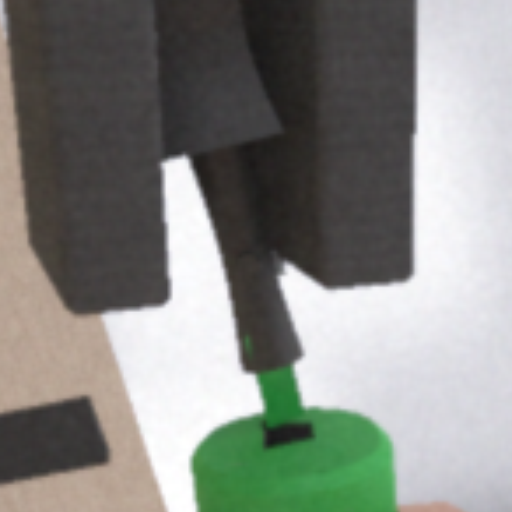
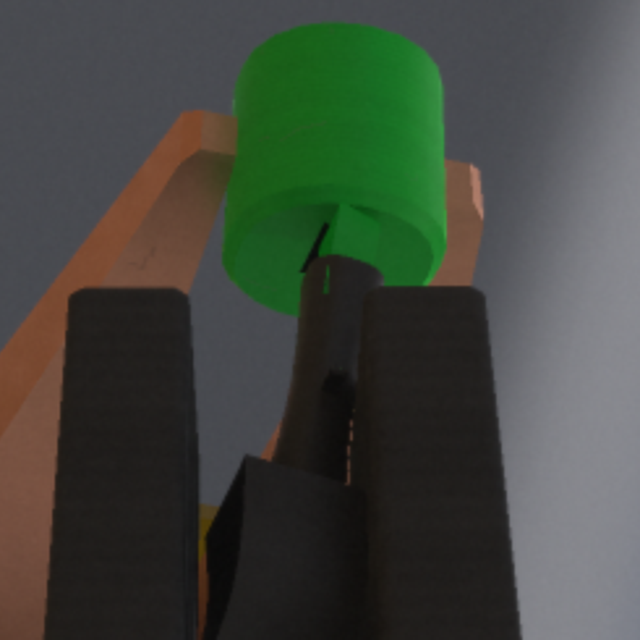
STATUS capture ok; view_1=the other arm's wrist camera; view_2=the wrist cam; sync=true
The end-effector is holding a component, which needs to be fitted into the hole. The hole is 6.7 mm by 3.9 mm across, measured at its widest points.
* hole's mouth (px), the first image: (288, 432)
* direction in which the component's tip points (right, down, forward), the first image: [0.23, 0.90, 0.38]
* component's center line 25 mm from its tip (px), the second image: (291, 555)
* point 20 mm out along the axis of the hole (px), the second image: (333, 511)
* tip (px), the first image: (285, 412)

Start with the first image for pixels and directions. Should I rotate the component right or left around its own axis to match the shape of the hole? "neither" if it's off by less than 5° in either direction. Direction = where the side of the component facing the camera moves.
neither

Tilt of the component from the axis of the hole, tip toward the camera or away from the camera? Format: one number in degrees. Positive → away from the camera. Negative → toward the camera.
0.1
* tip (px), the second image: (352, 229)
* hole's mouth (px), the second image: (338, 252)
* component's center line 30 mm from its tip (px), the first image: (192, 38)

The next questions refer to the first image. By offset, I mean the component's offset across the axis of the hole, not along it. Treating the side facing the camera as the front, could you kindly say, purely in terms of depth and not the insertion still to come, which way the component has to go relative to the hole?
Toward the front
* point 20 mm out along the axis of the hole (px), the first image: (265, 178)
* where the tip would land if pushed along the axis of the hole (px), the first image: (285, 417)

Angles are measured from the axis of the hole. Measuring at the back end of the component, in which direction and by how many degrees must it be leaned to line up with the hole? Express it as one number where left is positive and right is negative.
-8.4°

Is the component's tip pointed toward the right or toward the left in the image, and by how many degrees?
Toward the right, 8.4°
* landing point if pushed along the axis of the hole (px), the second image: (352, 224)

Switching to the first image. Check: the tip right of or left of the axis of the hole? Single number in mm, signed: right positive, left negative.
0

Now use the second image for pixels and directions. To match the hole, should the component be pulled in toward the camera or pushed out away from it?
Pushed out

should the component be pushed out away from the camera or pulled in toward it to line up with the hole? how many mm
pushed out away from the camera, 4 mm

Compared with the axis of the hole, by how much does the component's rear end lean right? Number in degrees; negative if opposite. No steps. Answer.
-8.1

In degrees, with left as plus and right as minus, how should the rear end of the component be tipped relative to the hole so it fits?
-8.1°
